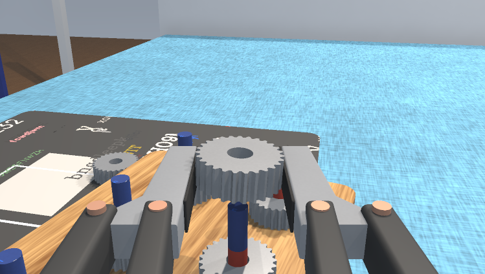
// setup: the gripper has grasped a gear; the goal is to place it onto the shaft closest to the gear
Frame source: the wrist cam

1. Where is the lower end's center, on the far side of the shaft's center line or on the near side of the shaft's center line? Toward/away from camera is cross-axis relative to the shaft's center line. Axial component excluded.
Near side

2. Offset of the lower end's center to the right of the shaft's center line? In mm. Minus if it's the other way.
0

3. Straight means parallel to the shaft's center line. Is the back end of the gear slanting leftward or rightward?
It slants rightward.

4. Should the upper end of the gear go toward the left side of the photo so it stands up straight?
Yes

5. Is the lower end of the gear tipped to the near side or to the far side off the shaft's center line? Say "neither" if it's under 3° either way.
neither
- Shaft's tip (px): (237, 205)
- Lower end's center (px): (238, 180)
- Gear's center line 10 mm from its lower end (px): (240, 153)
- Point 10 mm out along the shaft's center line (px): (237, 180)
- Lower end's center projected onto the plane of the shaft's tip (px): (238, 211)
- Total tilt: 3°
